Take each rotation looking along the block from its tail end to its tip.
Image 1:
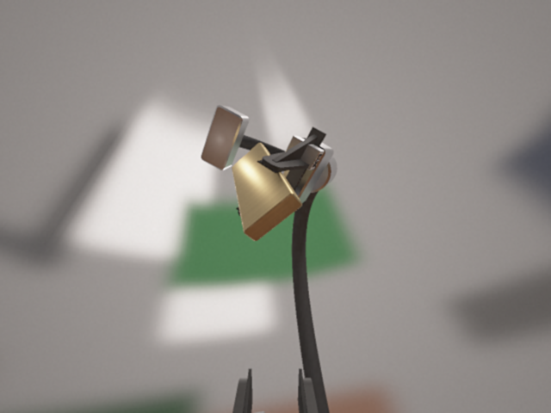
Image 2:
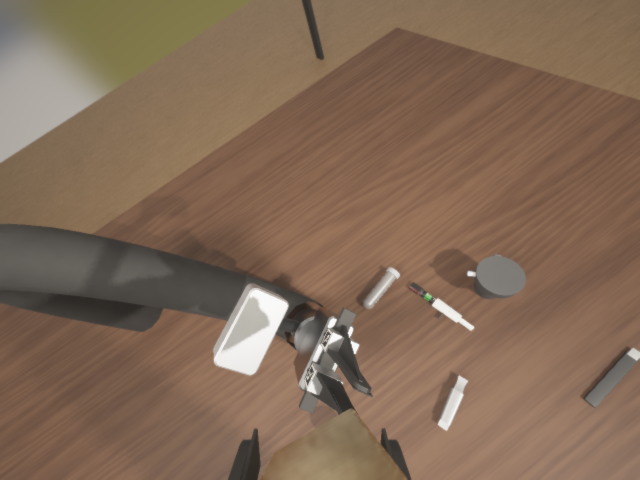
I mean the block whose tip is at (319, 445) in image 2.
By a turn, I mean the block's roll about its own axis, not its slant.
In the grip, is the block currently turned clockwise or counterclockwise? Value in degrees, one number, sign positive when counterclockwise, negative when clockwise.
25
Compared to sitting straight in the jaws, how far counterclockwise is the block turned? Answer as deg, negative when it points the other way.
25
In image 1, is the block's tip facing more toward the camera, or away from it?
toward
